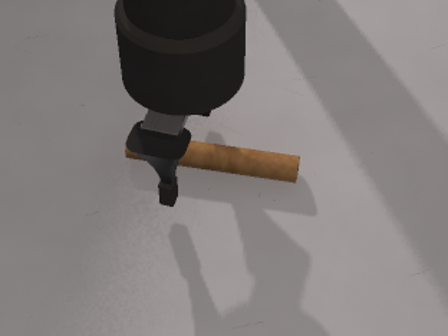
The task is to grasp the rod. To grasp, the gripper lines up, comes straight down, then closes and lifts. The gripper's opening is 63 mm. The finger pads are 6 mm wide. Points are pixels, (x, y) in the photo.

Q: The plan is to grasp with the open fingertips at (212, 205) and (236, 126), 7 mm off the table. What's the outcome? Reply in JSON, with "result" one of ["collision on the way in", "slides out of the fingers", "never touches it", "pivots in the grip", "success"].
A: {"result": "success"}
